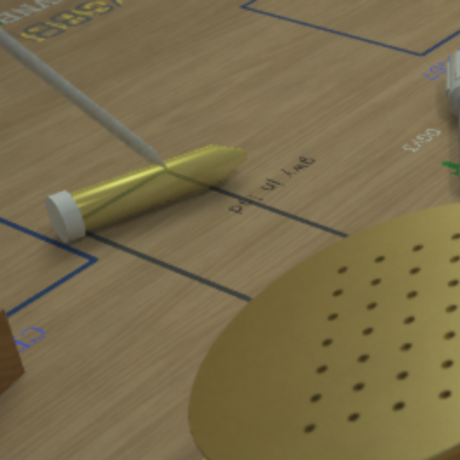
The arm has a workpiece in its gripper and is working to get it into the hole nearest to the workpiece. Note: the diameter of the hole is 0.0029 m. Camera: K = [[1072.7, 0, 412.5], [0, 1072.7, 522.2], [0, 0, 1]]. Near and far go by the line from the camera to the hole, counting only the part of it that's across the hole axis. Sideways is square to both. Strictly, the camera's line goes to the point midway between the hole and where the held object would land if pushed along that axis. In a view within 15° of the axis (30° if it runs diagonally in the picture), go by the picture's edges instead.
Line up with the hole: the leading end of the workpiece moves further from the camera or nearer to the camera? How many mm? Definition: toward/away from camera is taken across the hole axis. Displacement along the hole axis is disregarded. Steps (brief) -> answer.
Leading end at (166, 167), hole at (309, 428)
Gap along the axis ≈ 62.5 mm
Pushed straight in, it lands at (312, 426)
Its miss has a component of 0.7 px further from the camera
Scale that way ≈ 2.62 px/mm
Offset = 0.7 / 2.62 = 0.3 mm
=> 0.3 mm nearer

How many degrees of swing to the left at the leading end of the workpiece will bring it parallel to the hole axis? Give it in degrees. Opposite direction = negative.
21

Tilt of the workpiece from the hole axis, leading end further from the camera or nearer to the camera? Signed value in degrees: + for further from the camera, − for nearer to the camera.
13
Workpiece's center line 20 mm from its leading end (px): (75, 96)
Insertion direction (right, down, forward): [0.35, 0.67, 0.65]
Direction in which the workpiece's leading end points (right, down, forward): [0.56, 0.32, 0.76]
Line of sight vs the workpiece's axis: 61 deg
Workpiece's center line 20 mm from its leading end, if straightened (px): (105, 59)
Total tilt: 24 deg
